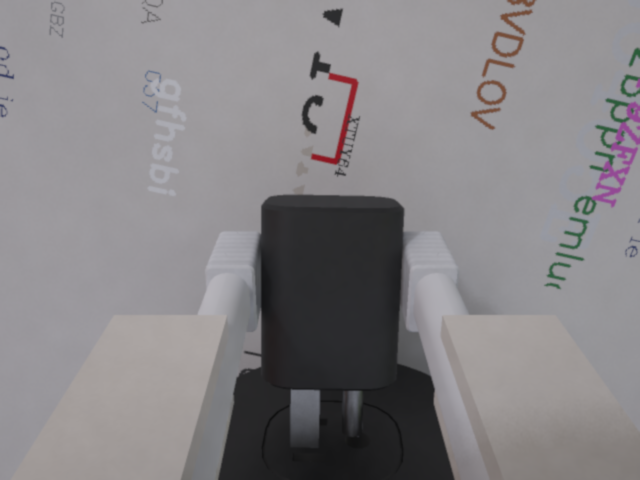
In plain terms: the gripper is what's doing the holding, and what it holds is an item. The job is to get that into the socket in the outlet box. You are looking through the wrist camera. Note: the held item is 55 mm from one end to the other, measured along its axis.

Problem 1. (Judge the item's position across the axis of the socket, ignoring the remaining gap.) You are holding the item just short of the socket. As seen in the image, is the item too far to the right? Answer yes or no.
No
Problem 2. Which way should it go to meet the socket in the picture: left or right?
Right
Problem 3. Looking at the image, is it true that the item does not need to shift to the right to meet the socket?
No
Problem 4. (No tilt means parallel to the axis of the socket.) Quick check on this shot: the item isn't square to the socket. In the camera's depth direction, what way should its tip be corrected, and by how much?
Away from the camera, 9°
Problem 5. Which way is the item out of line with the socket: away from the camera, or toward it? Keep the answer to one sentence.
It is out of line away from the camera.
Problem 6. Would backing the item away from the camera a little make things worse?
Yes
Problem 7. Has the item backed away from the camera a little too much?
Yes
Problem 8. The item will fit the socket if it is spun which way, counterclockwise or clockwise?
clockwise
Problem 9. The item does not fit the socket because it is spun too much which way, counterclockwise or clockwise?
counterclockwise
